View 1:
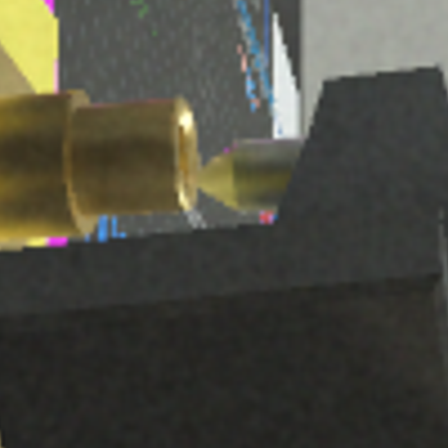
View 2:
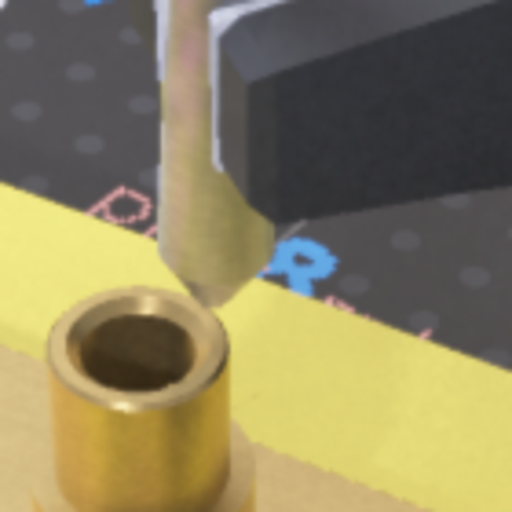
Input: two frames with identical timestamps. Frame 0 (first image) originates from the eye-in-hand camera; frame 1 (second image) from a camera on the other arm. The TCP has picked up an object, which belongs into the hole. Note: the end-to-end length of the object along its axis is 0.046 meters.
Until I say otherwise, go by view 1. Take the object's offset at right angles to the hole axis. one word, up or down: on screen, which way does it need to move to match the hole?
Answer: up
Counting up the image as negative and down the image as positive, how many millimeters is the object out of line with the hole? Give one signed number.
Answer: +3.2 mm
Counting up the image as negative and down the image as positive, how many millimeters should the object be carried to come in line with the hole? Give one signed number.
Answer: -3.2 mm
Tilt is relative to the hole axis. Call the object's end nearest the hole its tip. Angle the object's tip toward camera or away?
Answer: toward
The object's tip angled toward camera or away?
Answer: away
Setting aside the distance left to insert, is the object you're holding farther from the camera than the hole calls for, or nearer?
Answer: Nearer
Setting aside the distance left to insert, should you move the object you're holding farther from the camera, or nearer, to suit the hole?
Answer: Farther
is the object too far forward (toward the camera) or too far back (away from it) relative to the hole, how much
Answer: too far forward, 5.2 mm
